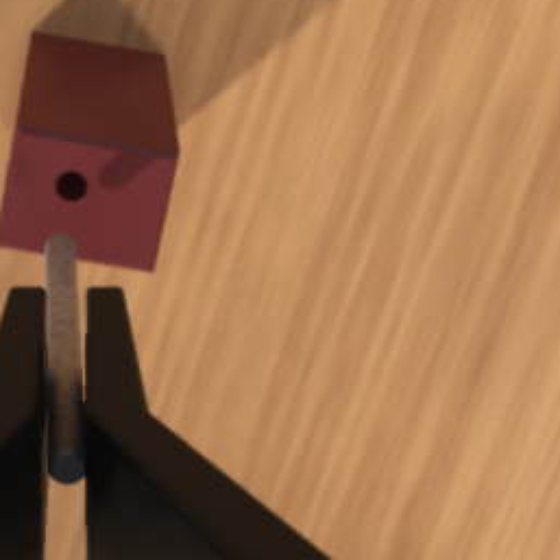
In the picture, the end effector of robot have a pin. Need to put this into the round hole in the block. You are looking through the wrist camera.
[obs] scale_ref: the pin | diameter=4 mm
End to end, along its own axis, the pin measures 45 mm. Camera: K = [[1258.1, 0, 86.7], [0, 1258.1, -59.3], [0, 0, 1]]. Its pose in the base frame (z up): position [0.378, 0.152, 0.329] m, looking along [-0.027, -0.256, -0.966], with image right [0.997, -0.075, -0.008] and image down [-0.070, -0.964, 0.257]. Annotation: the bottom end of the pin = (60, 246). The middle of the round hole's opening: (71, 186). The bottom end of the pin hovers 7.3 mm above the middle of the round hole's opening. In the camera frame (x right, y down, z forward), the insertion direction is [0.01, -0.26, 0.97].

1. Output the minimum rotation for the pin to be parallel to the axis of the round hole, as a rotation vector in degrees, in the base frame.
[0, -3, 0]

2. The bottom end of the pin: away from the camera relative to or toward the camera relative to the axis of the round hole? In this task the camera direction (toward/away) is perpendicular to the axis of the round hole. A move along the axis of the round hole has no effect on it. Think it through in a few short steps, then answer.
Tip at (60, 246), round hole at (71, 186)
Gap along the axis ≈ 7.3 mm
Pushed straight in, it lands at (61, 220)
Its miss has a component of 34.5 px away from the camera
Scale that way ≈ 6.61 px/mm
Offset = 34.5 / 6.61 = 5.2 mm
Answer: away

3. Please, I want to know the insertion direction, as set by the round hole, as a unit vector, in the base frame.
[0.00, 0.00, -1.00]

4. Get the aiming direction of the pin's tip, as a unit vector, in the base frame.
[-0.05, 0.00, -1.00]

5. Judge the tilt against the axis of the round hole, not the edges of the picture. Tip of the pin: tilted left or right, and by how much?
Left by 3°
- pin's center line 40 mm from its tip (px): (66, 437)
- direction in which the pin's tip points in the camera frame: [-0.04, -0.26, 0.97]
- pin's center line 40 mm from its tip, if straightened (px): (48, 438)
